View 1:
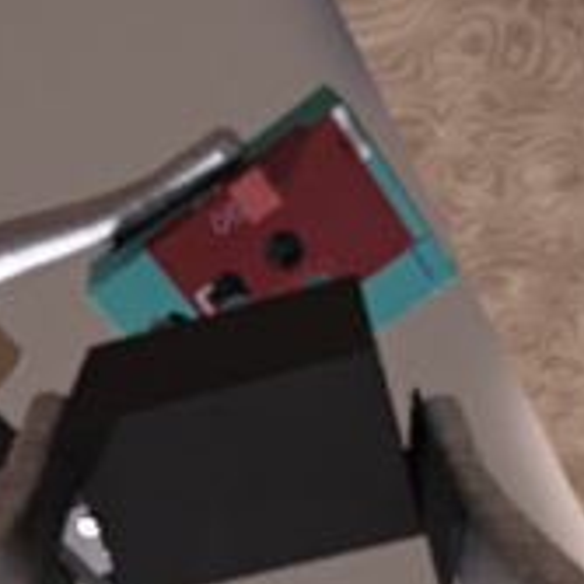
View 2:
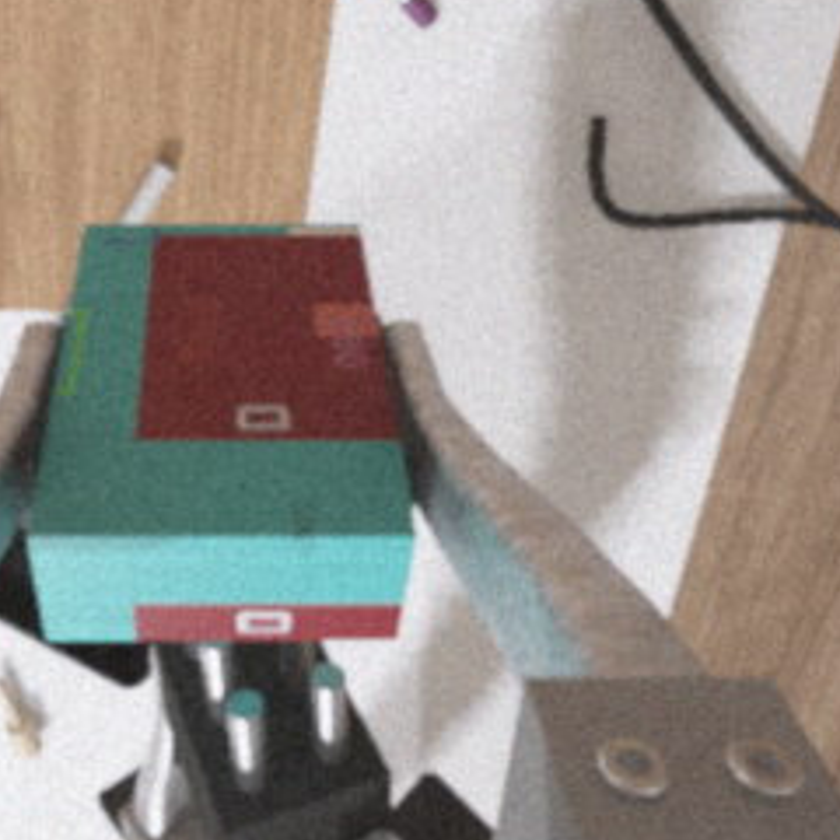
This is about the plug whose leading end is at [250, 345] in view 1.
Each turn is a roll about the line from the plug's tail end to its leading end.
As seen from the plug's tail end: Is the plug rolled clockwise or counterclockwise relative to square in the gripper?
counterclockwise
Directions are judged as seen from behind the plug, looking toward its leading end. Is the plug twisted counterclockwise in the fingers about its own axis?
yes
